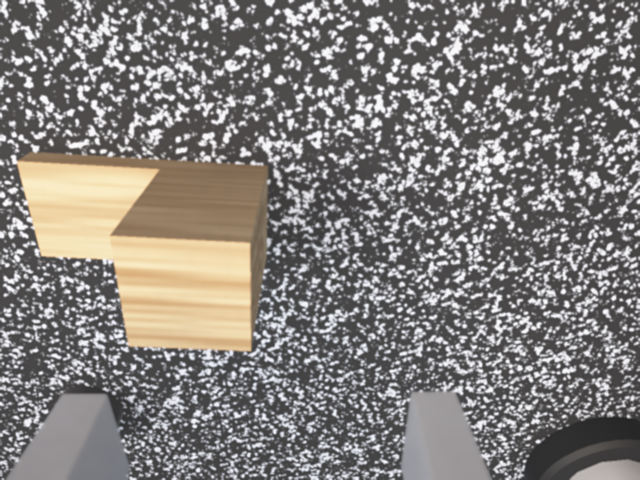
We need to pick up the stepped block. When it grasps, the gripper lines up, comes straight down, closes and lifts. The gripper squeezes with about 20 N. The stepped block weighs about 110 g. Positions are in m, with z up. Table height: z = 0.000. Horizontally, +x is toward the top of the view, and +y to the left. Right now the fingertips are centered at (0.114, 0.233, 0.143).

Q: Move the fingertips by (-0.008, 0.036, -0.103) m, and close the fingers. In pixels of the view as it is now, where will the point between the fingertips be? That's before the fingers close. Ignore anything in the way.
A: (195, 219)

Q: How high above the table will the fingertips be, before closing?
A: 0.040 m

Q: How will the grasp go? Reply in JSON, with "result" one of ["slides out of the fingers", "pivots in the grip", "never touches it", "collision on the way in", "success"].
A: {"result": "success"}

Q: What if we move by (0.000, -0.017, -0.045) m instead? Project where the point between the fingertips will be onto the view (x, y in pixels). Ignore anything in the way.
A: (341, 292)

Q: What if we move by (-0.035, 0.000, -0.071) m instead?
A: (287, 329)

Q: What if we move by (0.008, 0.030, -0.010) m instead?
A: (114, 366)
